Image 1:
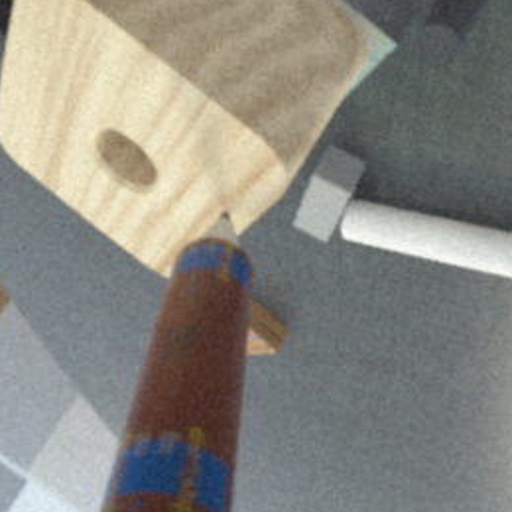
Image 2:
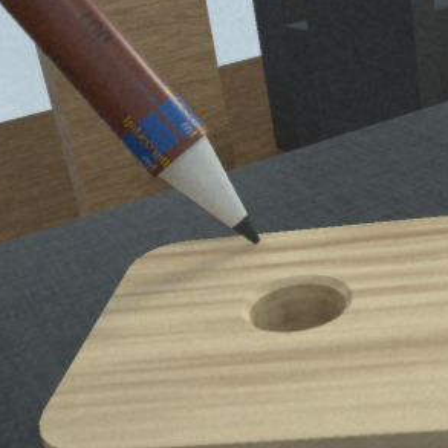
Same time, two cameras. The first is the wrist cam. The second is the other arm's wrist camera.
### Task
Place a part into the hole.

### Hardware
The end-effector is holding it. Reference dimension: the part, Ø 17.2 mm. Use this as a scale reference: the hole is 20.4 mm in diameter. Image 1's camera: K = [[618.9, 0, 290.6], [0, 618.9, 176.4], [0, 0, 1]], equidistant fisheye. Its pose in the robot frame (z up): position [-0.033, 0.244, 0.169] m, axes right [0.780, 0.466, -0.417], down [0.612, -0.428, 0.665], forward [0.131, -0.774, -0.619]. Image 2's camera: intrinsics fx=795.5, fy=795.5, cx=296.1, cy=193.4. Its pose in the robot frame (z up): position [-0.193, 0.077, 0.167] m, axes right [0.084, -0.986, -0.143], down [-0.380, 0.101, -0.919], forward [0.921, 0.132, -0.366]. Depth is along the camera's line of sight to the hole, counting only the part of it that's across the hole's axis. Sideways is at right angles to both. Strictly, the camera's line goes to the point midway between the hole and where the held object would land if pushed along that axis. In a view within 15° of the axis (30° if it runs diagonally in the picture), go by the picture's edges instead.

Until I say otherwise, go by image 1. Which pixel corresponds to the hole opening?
[122, 161]

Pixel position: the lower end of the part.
[225, 214]

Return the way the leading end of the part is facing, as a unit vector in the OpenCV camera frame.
[0.00, -0.39, 0.92]

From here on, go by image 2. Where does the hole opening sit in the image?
[296, 301]

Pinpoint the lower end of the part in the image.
[257, 242]

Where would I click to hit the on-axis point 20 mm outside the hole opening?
[281, 213]

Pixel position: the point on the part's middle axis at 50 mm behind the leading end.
[119, 83]

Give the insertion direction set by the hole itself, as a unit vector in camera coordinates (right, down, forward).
[0.14, 0.92, 0.37]

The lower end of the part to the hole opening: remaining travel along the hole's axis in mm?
0.6 mm

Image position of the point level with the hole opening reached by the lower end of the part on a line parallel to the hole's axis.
[258, 244]

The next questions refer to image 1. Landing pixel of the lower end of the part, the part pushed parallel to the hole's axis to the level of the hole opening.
[226, 212]

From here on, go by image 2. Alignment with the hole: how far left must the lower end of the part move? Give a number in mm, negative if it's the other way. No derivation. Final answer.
-6.2

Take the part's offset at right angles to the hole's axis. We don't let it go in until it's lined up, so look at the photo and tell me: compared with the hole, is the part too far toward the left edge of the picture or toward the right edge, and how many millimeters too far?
Toward the left edge, 6.2 mm

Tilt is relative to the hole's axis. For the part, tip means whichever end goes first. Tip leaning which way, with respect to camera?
Toward the camera.

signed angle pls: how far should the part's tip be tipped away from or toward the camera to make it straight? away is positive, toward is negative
+14.8°

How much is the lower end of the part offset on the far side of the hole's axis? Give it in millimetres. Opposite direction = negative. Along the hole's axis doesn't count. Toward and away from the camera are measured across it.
31.2

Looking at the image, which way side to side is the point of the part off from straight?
Right

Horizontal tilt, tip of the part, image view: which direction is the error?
Right

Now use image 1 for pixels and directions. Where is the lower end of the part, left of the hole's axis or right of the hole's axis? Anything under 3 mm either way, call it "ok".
Right

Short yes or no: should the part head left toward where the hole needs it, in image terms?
Yes
